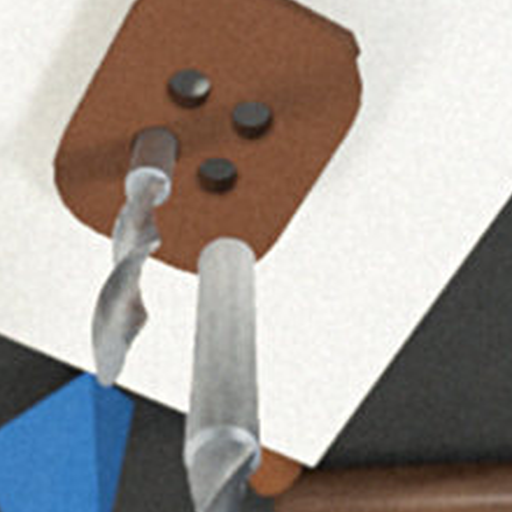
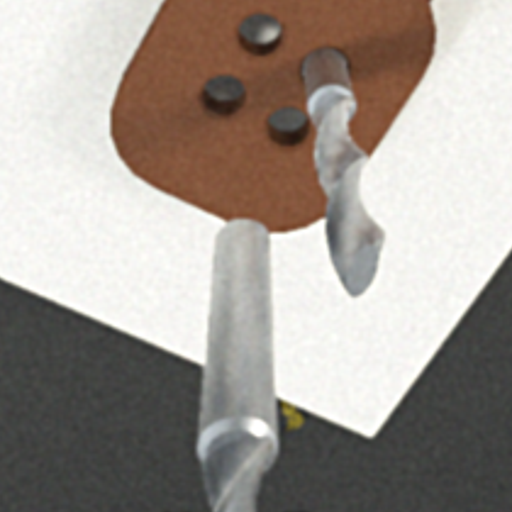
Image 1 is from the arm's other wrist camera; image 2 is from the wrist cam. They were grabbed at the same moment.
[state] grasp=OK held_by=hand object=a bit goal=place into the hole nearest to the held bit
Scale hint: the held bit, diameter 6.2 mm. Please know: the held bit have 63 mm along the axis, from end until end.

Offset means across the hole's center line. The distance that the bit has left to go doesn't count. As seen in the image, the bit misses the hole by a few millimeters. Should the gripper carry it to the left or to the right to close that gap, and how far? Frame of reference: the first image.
To the right, 3 mm
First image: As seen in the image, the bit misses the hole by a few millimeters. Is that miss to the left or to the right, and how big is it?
To the left, 3 mm
